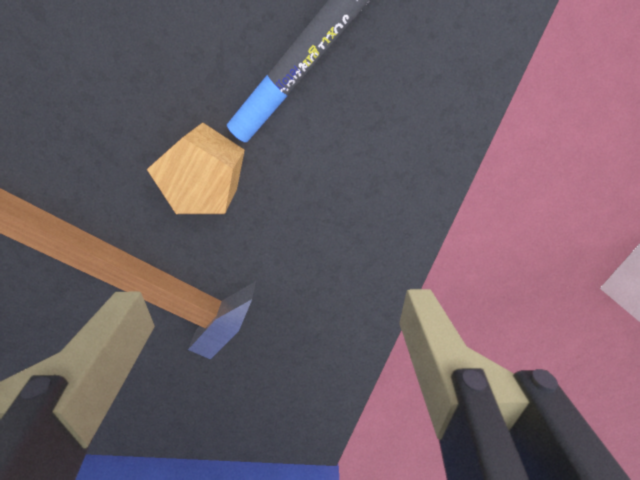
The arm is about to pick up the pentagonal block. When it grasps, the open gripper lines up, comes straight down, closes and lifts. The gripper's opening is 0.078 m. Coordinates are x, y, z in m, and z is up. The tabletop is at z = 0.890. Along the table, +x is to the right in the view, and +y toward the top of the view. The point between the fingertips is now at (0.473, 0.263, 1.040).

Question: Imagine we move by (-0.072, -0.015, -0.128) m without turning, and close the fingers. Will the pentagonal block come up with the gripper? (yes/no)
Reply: yes

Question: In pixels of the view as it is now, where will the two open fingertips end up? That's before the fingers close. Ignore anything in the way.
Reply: (131, 189) and (247, 189)

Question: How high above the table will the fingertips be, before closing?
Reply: 0.021 m

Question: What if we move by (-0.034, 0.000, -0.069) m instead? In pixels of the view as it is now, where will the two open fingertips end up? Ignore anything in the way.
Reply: (141, 208) and (300, 208)

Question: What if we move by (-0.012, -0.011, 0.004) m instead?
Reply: (113, 347) and (364, 344)

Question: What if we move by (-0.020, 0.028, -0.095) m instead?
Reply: (174, 136) and (326, 138)

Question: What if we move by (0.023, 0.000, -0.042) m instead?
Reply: (248, 235) and (431, 235)
